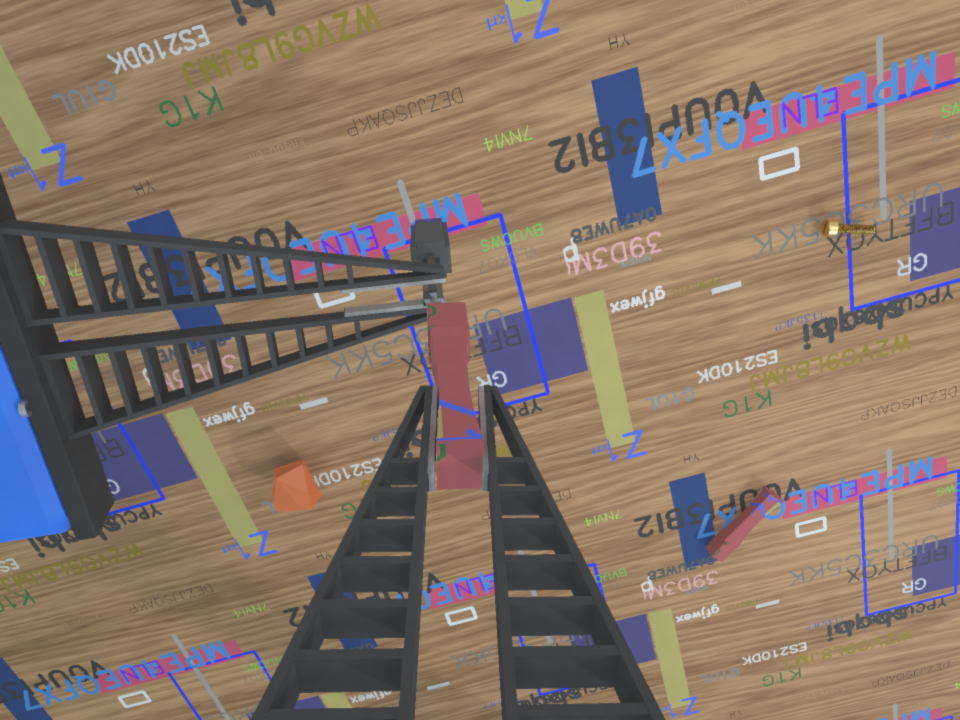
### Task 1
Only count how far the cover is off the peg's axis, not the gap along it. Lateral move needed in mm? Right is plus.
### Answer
-3 mm
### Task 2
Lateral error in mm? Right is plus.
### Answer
3 mm
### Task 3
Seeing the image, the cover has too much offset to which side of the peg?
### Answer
The right
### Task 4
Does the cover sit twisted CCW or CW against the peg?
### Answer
It sits twisted 4° CW.
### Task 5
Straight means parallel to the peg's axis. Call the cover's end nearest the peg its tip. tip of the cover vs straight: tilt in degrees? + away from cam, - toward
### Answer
-10°
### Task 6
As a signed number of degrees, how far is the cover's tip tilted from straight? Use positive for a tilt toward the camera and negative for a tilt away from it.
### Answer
+10°
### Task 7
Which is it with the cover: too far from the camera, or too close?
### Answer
Too far from the camera, 1 mm.
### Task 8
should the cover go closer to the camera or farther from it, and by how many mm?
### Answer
closer to the camera, 1 mm
